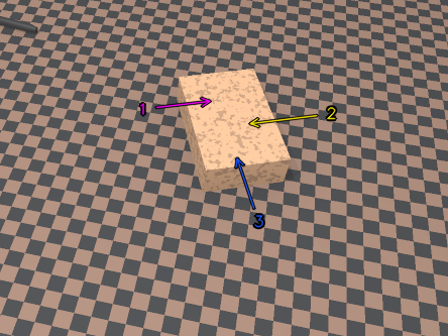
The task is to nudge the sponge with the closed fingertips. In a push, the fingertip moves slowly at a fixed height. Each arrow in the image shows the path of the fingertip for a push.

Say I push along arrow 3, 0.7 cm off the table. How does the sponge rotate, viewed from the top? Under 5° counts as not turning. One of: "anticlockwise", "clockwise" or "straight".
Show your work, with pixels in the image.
The push goes from [254, 208] to [237, 158].
In the image, it goes mostly up.
The center of mass is at [229, 127]. Projected to the push's height, it's at [228, 132].
The push's line passes through the center of mass.
Pushing up, through the center of mass, slides it with almost no turn.
Answer: straight
